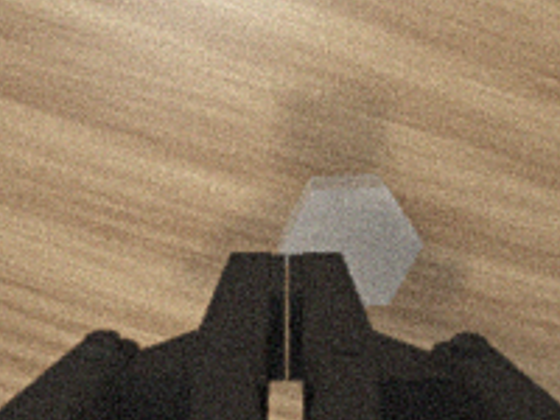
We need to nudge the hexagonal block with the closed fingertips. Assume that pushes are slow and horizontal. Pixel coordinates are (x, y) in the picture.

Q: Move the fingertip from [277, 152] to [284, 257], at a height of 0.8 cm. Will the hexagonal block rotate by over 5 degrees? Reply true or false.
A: true
